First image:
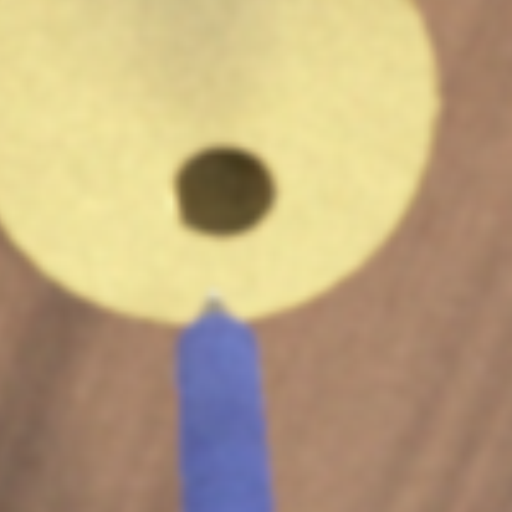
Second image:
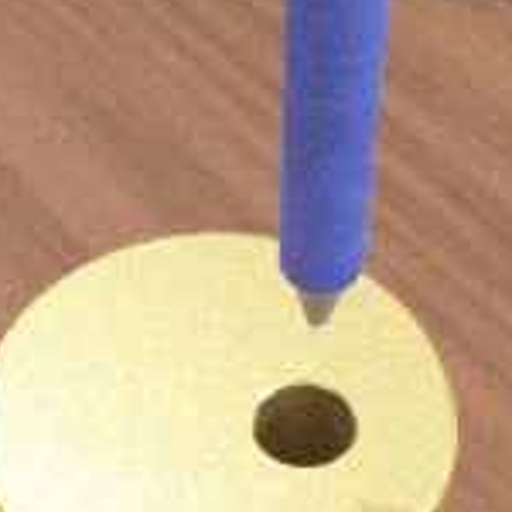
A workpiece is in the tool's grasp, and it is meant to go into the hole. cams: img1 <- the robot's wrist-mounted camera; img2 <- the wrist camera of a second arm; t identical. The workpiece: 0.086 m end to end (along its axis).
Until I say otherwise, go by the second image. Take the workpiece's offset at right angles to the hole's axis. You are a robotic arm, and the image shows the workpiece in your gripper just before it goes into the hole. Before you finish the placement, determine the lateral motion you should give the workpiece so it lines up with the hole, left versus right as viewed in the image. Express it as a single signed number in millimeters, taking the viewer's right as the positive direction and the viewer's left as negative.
-1 mm
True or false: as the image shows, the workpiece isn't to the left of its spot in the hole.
True
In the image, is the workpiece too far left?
No
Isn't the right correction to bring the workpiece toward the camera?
No
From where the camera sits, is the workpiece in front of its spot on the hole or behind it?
in front
